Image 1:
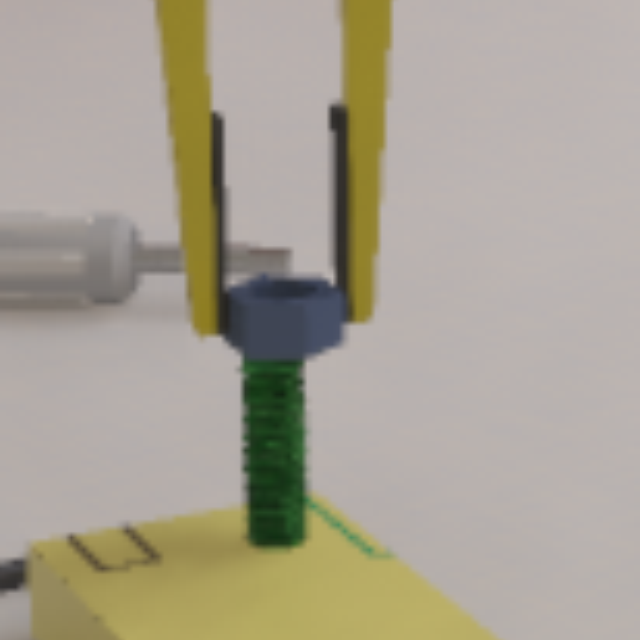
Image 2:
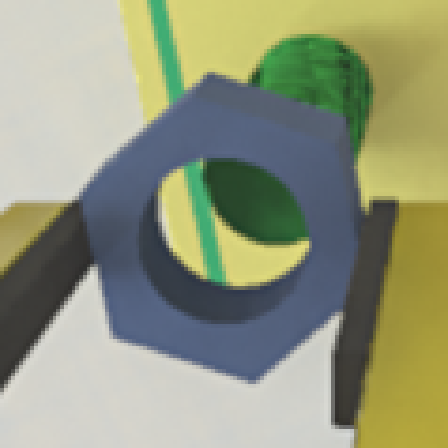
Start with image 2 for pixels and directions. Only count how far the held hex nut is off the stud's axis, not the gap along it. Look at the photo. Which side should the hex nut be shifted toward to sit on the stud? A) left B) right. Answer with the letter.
B
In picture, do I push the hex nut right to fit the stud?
Yes
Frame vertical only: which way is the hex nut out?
Toward the bottom
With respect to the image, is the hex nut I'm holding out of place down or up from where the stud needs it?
down
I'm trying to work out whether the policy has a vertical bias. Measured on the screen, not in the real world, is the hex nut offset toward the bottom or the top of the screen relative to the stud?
Bottom
